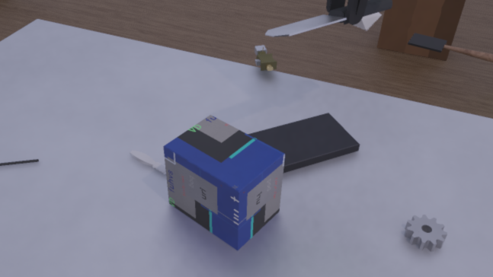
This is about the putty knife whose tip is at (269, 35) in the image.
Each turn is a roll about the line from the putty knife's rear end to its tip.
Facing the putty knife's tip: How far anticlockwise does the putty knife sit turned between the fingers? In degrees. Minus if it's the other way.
16
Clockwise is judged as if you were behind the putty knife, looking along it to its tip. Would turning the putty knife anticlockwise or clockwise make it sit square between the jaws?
anticlockwise
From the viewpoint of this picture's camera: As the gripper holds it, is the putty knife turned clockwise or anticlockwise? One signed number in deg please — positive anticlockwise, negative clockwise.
16
